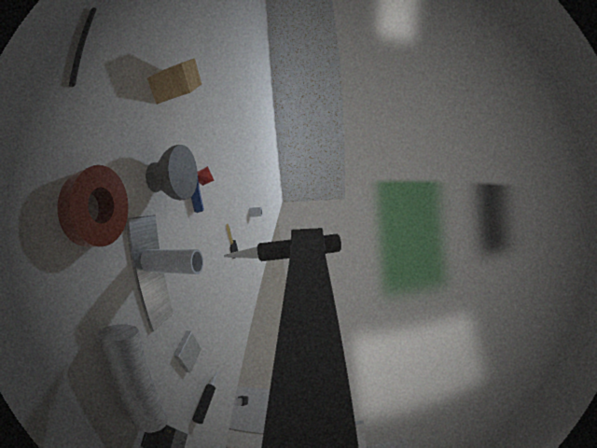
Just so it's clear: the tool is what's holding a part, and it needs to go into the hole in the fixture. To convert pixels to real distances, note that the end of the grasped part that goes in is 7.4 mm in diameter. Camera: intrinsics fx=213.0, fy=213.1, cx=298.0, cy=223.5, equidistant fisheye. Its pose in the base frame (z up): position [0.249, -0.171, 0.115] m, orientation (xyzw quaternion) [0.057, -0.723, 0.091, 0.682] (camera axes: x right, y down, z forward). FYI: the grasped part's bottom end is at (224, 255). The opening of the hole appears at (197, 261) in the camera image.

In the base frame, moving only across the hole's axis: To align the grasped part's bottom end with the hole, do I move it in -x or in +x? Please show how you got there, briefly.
Move down in the image ≈ 3.6 mm, along [-0.06, 1.00, 0.00]
Move away from the camera ≈ -3.3 mm, along [-1.00, -0.06, 0.00]
x: 3.6 × -0.06 + -3.3 × -1.0 = 3.1 mm
Final answer: +x
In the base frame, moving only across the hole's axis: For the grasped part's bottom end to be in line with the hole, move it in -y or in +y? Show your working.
Move down in the image ≈ 3.6 mm, along [-0.06, 1.00, 0.00]
Move away from the camera ≈ -3.3 mm, along [-1.00, -0.06, 0.00]
y: 3.6 × 1.0 + -3.3 × -0.06 = 3.8 mm
Final answer: +y
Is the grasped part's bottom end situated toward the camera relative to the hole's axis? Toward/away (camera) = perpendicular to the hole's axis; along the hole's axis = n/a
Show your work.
Leading end at (224, 255), hole at (197, 261)
Gap along the axis ≈ 17.0 mm
Pushed straight in, it lands at (199, 256)
Its miss has a component of 2.6 px away from the camera
Scale that way ≈ 0.79 px/mm
Offset = 2.6 / 0.79 = 3.3 mm
Final answer: no
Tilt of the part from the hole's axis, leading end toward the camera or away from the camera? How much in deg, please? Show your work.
If it were straight, the part would be seen about 67° from end-on
It's seen about 71° from end-on
Its tail end leans 71 - 67 = 4° away from the camera, so its leading end points toward the camera
Final answer: toward, 4°
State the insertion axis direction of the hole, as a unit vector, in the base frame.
[0.00, 0.00, -1.00]
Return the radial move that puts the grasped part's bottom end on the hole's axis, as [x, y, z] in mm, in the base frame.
[3.1, 3.7, 0.0]
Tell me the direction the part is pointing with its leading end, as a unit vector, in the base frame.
[0.08, 0.08, -0.99]
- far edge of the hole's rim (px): (202, 261)
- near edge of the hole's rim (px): (192, 261)
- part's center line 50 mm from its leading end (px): (307, 246)
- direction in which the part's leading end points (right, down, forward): [-0.99, 0.12, -0.04]
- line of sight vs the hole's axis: 59°
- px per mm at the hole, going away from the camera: 0.8
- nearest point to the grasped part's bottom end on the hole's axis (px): (222, 261)
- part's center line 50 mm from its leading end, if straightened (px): (308, 253)
